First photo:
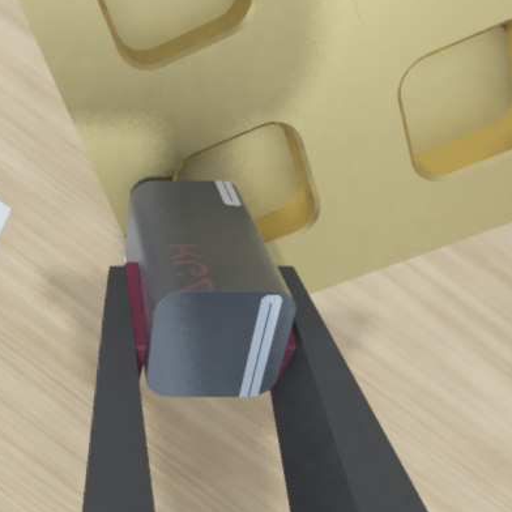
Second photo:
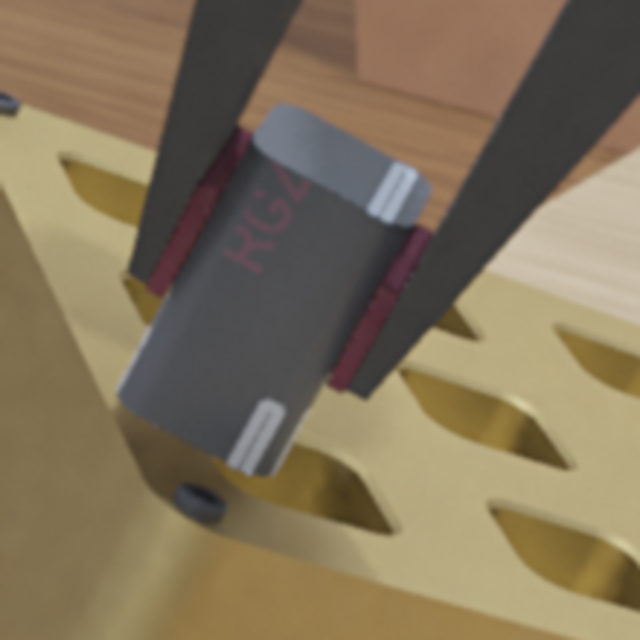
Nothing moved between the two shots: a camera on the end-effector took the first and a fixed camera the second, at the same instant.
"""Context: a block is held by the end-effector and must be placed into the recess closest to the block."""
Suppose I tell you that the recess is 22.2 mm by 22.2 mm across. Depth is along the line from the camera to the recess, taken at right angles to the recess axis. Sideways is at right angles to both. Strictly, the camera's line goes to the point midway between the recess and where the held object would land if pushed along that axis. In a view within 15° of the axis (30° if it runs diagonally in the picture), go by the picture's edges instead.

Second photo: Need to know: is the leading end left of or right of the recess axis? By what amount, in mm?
12.2 mm left

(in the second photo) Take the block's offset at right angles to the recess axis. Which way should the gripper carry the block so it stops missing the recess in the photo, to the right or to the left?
It should carry it to the right.

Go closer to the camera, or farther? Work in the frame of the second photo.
Farther.

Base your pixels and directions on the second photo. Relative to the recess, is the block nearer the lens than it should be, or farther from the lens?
Nearer

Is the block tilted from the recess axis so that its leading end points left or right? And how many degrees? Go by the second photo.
2° left

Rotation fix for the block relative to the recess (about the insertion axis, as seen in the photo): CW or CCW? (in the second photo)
CCW

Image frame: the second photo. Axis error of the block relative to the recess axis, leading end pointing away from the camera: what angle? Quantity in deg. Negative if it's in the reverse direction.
5

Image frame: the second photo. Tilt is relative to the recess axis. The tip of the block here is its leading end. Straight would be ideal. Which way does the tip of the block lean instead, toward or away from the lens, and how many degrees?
Away from the lens, 5°

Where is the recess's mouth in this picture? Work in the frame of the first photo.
(246, 196)

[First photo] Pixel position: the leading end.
(180, 229)

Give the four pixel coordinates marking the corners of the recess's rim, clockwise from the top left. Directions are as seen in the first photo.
(168, 168), (290, 116), (322, 223), (208, 267)

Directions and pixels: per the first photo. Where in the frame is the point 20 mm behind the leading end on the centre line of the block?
(200, 291)

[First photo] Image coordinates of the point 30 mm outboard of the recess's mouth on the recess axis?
(289, 273)

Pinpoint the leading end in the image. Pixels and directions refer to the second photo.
(207, 412)

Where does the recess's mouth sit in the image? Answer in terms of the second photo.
(297, 471)

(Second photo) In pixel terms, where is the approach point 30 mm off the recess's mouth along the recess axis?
(409, 250)

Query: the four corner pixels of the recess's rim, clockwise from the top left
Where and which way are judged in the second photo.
(189, 403), (354, 454), (406, 541), (235, 490)

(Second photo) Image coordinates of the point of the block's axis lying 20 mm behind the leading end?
(286, 269)

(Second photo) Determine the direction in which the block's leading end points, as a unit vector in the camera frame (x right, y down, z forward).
[-0.51, 0.81, 0.28]

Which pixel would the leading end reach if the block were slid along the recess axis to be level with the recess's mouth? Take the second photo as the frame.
(194, 439)

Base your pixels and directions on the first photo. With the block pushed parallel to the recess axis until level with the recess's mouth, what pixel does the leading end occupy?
(177, 221)
